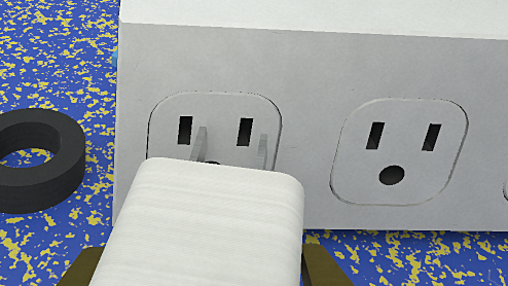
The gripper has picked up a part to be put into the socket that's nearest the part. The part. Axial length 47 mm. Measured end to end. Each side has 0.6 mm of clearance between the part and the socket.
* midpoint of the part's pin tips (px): (233, 160)
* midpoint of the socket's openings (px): (212, 150)
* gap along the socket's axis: 0.21 cm
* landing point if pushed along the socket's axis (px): (232, 153)
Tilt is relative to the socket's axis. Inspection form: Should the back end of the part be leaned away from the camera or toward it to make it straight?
The back end should be leaned 3° away from the camera.
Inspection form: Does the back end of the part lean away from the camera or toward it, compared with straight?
The back end leans 3° toward the camera.
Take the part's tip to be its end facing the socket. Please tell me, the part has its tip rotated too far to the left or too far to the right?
Too far to the right.
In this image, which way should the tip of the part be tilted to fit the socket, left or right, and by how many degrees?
Left, 15 degrees
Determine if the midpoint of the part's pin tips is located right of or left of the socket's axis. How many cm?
right, 0.41 cm
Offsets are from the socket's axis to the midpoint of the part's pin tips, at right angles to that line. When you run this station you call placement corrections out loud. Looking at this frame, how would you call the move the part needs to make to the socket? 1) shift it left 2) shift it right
1
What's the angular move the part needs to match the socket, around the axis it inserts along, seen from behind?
6 degrees clockwise
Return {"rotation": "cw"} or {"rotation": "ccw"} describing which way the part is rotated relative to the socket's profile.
{"rotation": "ccw"}
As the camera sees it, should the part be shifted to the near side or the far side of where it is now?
the near side
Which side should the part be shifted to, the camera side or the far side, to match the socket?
The camera side, 1.7 mm.
